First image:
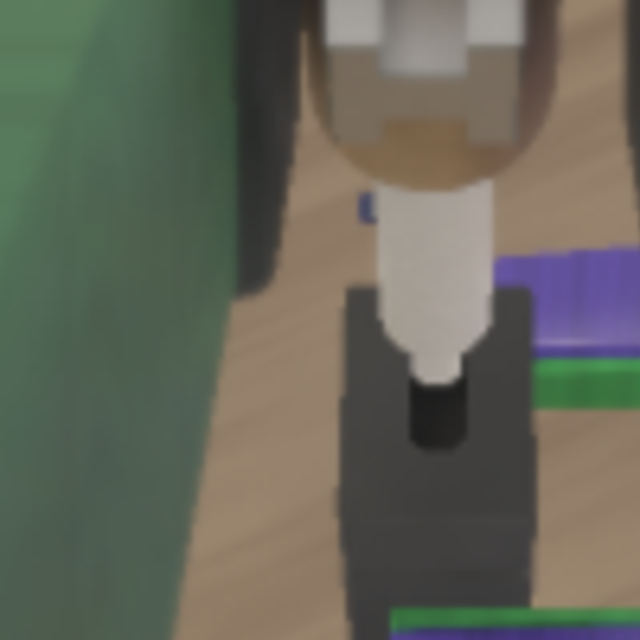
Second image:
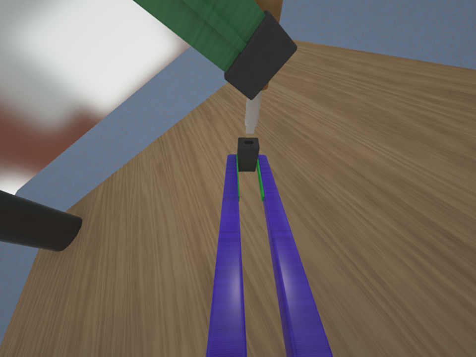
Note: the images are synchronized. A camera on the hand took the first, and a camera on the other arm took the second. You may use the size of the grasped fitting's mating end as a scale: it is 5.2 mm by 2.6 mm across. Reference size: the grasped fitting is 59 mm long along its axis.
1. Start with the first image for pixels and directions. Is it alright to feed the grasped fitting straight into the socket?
Yes. It's lined up and straight, so guide it straight in.
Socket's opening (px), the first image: x=437, y=397
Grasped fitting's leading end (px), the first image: x=436, y=336
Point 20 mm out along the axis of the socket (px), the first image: x=435, y=223
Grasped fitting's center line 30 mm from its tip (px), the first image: x=431, y=32
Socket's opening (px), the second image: x=248, y=142
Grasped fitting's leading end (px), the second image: x=249, y=132
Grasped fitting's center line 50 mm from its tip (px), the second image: x=262, y=26
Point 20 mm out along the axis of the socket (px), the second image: x=252, y=113
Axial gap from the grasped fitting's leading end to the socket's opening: 7.5 mm
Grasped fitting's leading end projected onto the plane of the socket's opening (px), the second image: x=248, y=142
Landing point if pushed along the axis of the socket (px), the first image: x=437, y=397
